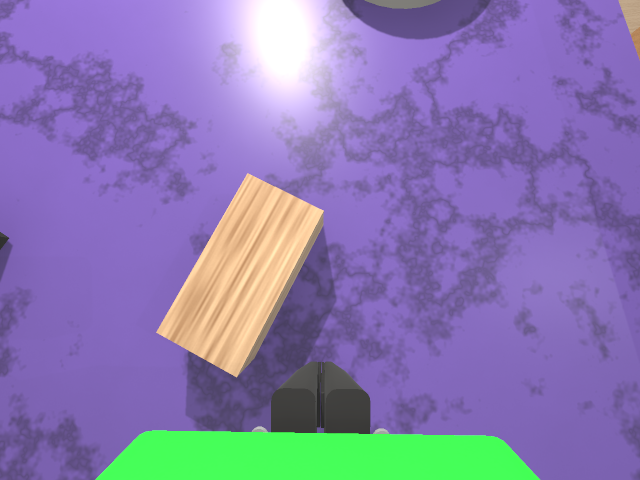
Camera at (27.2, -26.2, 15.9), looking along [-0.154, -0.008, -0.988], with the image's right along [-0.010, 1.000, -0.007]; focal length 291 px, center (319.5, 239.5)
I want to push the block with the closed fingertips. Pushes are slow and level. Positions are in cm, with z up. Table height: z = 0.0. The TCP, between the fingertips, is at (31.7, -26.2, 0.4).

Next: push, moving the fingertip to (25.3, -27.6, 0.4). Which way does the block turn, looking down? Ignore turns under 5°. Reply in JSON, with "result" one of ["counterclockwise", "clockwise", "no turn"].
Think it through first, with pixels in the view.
The push goes from (321, 375) to (296, 249).
In the view, it goes mostly up.
The center of mass is at (251, 271). Projected to the push's height, it's at (256, 272).
The push's line passes right of the center of mass.
Pushing up, right of the center of mass, turns it counterclockwise.
Answer: {"result": "counterclockwise"}

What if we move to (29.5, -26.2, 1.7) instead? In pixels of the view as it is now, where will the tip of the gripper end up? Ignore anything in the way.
(321, 335)

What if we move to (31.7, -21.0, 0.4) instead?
(425, 377)

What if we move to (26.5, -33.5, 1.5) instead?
(174, 269)
